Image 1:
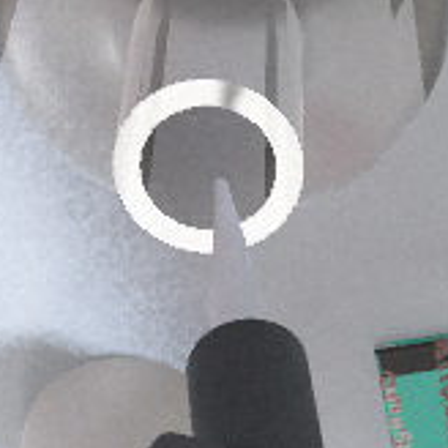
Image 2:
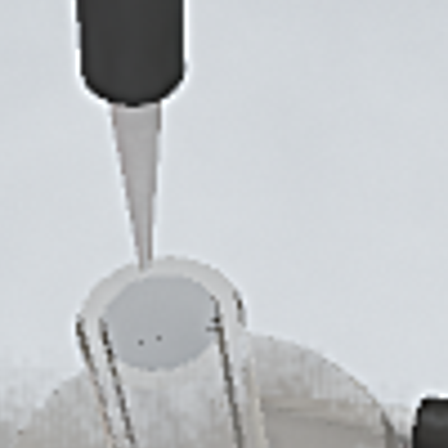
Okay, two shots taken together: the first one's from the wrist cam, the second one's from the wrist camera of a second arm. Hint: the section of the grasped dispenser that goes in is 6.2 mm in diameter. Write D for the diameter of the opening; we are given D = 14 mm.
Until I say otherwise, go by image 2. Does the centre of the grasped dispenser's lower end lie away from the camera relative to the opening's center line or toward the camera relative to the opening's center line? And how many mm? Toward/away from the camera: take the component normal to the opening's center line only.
3 mm away

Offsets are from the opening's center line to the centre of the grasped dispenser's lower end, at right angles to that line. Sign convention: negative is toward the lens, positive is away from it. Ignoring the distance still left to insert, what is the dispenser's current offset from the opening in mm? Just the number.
3

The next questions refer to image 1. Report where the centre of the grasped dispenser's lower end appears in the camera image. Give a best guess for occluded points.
[220, 182]

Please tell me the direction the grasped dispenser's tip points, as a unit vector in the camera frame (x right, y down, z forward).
[-0.10, -0.69, 0.71]

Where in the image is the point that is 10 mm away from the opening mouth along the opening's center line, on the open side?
[204, 218]

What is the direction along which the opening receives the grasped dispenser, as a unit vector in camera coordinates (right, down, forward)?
[0.00, -0.66, 0.75]

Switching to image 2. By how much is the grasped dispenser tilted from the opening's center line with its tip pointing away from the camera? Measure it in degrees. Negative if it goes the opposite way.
-2

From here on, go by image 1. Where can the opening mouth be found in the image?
[208, 169]

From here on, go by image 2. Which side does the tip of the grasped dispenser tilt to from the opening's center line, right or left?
Left

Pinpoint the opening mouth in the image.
[160, 321]

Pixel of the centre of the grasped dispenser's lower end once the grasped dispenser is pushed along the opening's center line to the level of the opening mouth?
[153, 304]

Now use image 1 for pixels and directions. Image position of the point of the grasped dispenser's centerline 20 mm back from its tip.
[237, 299]

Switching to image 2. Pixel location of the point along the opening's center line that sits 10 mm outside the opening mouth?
[148, 268]

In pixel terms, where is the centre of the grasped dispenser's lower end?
[145, 267]

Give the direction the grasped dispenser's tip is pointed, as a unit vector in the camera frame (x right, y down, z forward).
[-0.04, 0.61, 0.79]

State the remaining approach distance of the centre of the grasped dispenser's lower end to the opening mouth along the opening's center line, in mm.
7 mm

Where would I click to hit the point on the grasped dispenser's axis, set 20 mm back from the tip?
[137, 142]

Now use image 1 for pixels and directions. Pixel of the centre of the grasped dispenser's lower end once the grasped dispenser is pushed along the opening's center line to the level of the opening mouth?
[222, 149]
